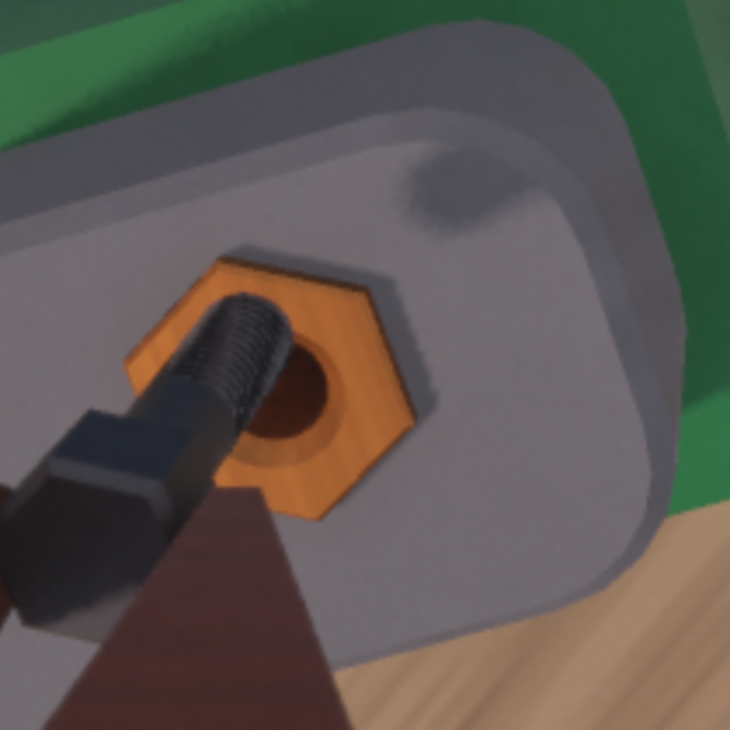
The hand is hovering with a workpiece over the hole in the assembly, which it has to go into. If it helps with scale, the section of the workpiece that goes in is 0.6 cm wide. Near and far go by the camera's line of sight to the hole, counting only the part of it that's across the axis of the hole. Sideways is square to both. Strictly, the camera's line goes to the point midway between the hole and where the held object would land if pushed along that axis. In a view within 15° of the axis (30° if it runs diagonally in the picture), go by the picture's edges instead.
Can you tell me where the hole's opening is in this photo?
[267, 397]
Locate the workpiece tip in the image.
[247, 335]
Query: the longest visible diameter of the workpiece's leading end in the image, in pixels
96 px
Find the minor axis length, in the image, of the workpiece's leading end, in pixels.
86 px
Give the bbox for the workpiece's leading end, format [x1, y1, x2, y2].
[200, 291, 295, 379]
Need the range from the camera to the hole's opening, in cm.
13.7 cm
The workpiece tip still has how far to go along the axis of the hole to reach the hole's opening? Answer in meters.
0.008 m
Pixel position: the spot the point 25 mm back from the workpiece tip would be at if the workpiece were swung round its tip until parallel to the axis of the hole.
[126, 536]
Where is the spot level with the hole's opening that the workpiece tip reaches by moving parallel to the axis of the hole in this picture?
[275, 289]
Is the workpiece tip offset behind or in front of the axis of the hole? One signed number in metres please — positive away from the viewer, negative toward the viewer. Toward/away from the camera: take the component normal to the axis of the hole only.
-0.007
